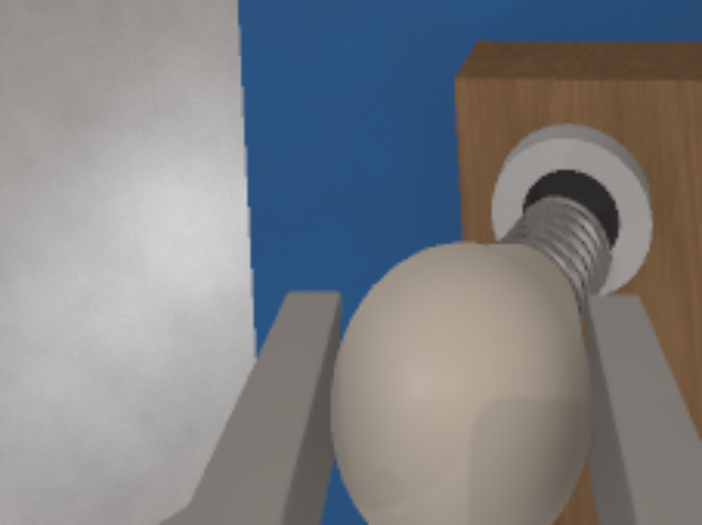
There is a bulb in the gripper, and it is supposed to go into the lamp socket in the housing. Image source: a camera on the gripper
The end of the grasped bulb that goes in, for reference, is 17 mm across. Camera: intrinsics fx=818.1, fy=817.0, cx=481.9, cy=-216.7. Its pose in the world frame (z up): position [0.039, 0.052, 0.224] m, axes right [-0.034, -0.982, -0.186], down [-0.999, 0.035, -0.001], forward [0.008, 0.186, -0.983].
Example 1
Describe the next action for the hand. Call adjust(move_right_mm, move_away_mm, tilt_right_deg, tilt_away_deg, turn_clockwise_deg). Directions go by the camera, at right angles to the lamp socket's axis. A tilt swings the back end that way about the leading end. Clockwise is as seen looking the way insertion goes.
adjust(0.1, 0.1, 16, -3, 0)
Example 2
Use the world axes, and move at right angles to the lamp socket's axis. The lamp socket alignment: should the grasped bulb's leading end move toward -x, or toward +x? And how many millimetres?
-x, 0.1 mm
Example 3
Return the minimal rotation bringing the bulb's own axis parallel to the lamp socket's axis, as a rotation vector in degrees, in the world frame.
[16, 0, 0]
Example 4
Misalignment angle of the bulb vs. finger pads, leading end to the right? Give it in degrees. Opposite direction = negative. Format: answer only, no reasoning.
+27
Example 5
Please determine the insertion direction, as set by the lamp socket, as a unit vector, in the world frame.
[0.00, 0.00, -1.00]
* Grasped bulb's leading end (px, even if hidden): (566, 244)
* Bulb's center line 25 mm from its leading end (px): (502, 333)
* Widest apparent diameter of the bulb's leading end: 100 px
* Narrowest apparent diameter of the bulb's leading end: 76 px
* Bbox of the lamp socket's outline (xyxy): [522, 170, 619, 267]
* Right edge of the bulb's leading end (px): (609, 263)
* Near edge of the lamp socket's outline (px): (577, 171)
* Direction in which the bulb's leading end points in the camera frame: [0.45, -0.01, 0.89]
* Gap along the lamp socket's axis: 8.6 mm
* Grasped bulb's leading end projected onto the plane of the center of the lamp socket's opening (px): (570, 217)
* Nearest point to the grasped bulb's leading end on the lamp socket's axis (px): (566, 245)
